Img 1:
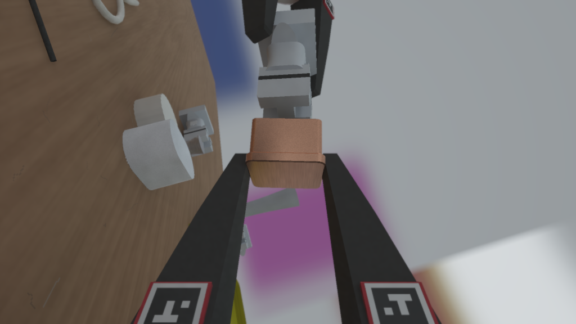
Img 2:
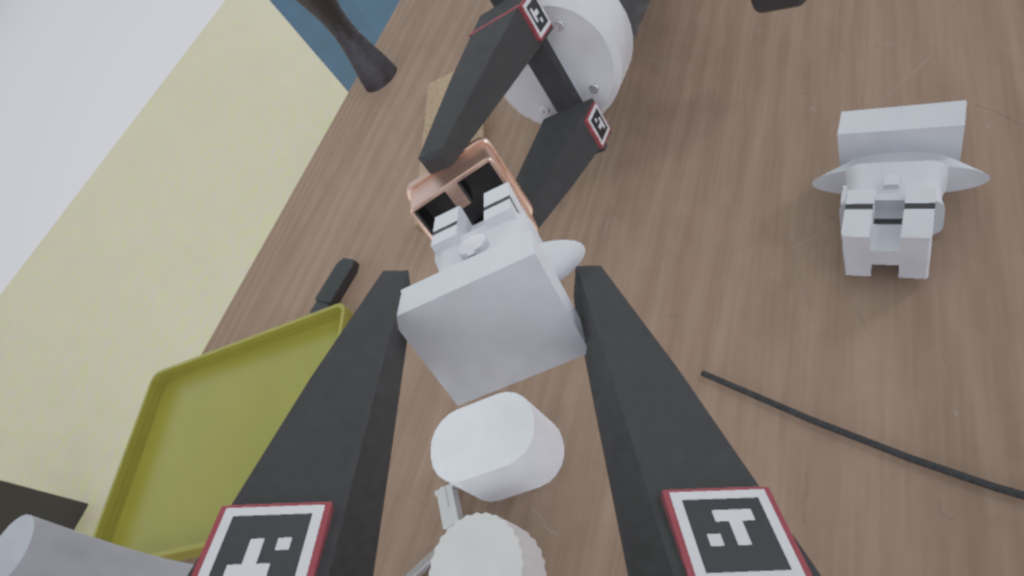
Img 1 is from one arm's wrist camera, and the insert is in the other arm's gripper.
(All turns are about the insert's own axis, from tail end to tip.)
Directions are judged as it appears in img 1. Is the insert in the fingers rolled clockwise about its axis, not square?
Yes

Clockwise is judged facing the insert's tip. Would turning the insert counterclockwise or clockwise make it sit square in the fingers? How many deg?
Counterclockwise, 26.4°

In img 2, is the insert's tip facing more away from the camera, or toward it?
Away

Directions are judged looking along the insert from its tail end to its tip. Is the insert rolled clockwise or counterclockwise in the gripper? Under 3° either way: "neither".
Counterclockwise
